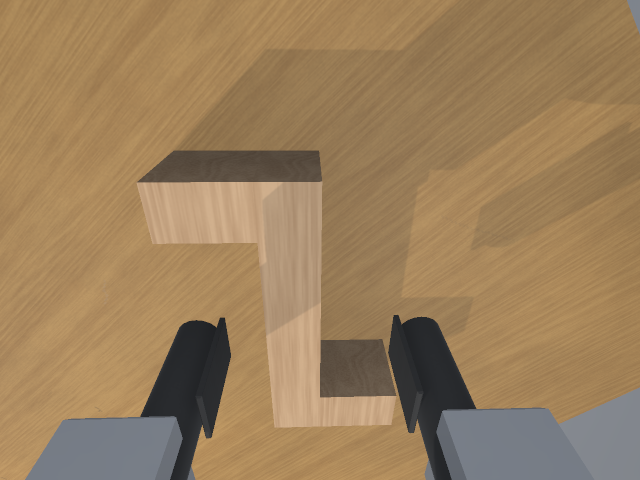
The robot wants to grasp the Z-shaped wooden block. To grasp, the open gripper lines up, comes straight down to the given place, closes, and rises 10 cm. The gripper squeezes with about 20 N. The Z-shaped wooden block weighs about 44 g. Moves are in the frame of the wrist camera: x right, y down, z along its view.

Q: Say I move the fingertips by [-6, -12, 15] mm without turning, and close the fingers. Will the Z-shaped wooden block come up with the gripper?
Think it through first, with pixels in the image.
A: Open fingertips: [221, 291] and [364, 289]
Their height above the table: 7 mm
Way in: clear.
The fingers overlap it by 20 mm from their tips.
Width at the pads: 16 mm
Once gripped, the pads press on it head-on.
Weight: about 44 g
Center of mass: [294, 302], 1 mm horizontally from the middle of where it's gripped
The pads can hold that.
Answer: Yes

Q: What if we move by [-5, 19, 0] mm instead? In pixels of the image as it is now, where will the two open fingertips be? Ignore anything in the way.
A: [211, 397] and [373, 394]
